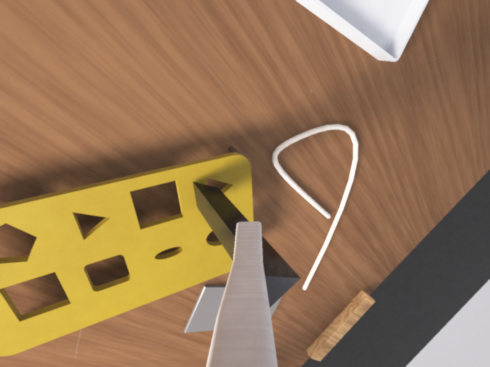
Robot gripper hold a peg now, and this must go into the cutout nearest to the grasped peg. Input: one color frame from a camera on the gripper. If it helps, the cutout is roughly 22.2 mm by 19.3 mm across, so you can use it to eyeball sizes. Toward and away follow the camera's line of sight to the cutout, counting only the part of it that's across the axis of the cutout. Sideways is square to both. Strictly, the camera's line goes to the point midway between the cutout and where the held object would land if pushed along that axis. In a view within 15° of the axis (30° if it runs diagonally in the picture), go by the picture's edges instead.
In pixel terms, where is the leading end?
(202, 192)
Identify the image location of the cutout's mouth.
(217, 189)
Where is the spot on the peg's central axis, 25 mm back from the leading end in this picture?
(215, 208)
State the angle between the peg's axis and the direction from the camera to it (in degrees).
31
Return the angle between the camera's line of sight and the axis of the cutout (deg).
34
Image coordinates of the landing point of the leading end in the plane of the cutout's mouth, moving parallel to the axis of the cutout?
(202, 192)
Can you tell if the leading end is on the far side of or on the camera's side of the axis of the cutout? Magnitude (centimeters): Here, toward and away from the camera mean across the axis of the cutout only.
0.6 cm to the camera's side
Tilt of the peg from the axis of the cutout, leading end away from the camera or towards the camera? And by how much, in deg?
1° away
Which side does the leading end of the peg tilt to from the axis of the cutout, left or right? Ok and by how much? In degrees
1° left
